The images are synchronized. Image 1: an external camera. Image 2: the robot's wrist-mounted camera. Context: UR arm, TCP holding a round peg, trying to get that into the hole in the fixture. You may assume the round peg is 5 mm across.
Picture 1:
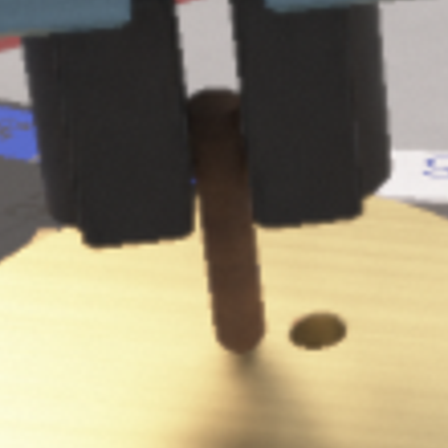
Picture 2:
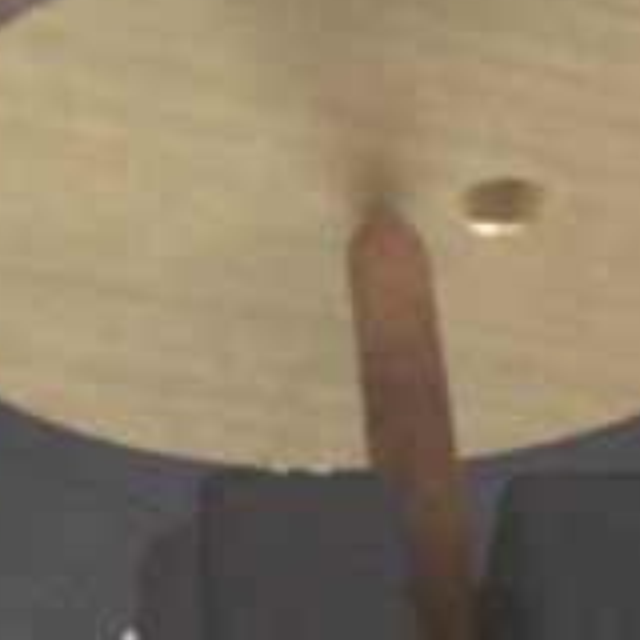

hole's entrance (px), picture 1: [317, 330]
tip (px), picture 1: [242, 347]
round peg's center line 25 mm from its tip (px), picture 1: [216, 133]
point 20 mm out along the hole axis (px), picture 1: [300, 162]
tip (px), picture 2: [382, 220]
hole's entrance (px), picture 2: [503, 206]
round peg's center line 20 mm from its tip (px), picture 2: [429, 584]
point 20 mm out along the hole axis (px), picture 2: [573, 570]
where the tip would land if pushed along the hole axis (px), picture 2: [382, 218]
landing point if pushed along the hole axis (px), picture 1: [242, 348]
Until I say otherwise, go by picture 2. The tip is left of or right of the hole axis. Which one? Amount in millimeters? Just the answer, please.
left, 7 mm
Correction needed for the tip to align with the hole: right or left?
right
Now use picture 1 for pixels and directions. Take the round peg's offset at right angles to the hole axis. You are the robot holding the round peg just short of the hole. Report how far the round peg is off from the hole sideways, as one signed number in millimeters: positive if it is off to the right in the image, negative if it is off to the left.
-7 mm
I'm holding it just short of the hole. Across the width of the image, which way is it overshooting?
To the left.
